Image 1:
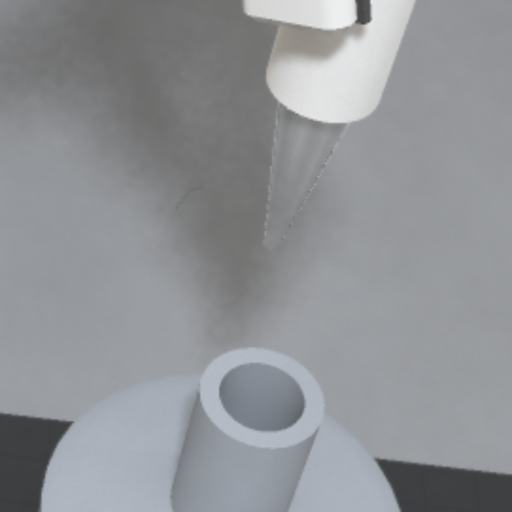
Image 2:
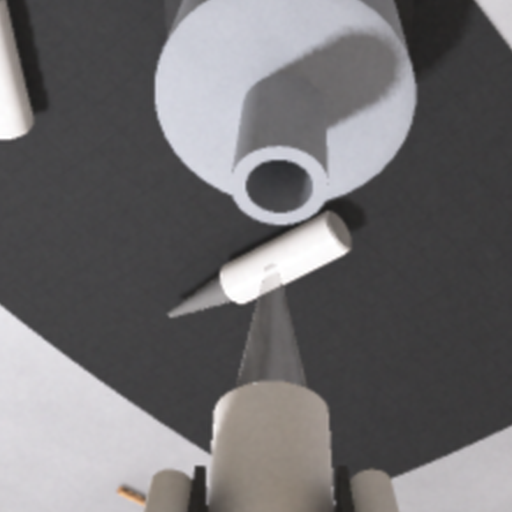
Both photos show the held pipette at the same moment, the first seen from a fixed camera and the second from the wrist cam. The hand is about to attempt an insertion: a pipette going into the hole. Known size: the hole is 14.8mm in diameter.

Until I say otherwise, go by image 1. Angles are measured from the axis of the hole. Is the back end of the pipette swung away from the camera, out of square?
Yes

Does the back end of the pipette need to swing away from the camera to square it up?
No

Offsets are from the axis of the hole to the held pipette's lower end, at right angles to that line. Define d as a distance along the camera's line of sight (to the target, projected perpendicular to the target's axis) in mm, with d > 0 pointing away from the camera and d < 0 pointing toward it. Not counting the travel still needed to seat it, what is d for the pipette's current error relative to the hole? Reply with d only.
3

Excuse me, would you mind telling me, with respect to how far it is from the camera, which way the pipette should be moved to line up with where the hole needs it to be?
Nearer the camera

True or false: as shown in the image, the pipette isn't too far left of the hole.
False

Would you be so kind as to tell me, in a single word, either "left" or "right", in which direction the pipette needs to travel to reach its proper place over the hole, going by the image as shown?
right
